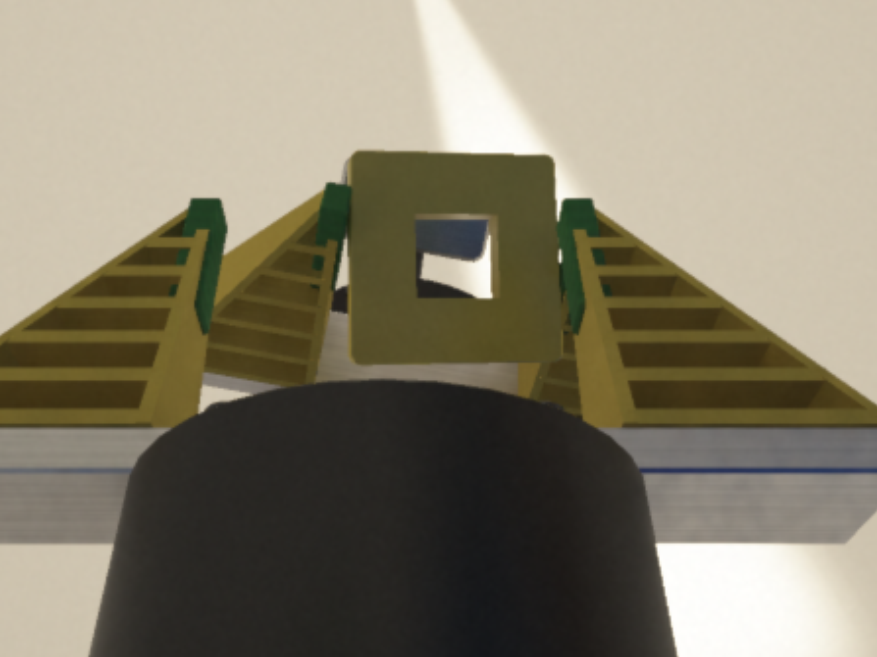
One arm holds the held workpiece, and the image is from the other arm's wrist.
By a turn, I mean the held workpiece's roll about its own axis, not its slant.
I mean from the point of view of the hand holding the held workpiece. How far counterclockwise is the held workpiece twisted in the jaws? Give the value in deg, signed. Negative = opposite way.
-11

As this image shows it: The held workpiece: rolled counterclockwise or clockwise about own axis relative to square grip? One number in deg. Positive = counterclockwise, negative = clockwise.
11

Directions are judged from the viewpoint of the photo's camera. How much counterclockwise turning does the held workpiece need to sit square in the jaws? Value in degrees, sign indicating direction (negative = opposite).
-11
